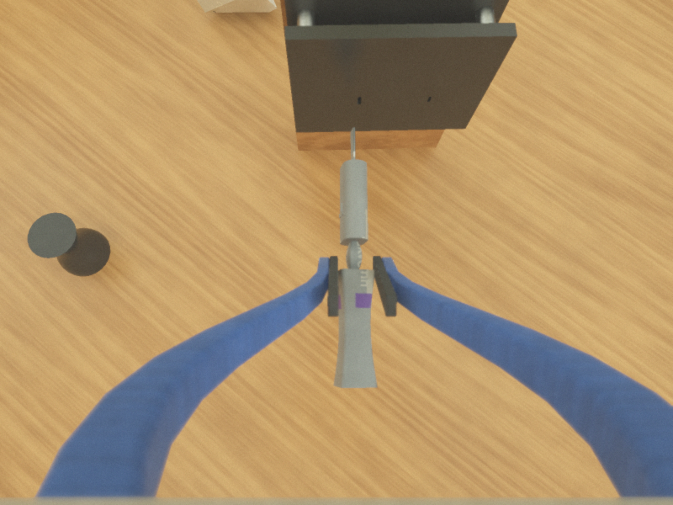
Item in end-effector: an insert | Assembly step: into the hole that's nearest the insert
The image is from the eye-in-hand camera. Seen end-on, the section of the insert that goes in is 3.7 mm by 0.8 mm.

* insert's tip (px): x=352, y=129
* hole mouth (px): x=359, y=100
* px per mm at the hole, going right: 3.1
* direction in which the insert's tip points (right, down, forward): [0.00, -0.98, 0.20]
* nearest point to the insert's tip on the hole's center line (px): x=360, y=125
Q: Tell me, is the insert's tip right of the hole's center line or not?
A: no
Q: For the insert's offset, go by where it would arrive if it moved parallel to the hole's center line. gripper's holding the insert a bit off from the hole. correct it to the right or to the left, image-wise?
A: to the right
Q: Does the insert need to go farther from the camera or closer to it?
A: Closer to the camera, by 2.5 mm.
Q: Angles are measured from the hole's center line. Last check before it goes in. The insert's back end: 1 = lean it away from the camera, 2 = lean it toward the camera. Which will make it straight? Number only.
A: 2
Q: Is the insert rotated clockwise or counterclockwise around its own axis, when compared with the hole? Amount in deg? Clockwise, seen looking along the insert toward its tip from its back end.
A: Hard to tell from this view: probably between 43° clockwise and 7° clockwise. I'd look again from closer, or from another side.
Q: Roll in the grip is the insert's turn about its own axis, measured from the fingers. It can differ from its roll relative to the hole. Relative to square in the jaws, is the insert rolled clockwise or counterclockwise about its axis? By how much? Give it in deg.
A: Unclear from this view: probably between 23° clockwise and 13° counterclockwise. I'd look again from closer, or from another side.
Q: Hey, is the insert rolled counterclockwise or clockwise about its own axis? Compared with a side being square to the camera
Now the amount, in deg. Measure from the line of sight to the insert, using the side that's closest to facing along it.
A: Hard to tell from this view: probably between 31° clockwise and 5° counterclockwise. A closer look or another angle would help.
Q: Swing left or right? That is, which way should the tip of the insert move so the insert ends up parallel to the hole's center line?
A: left
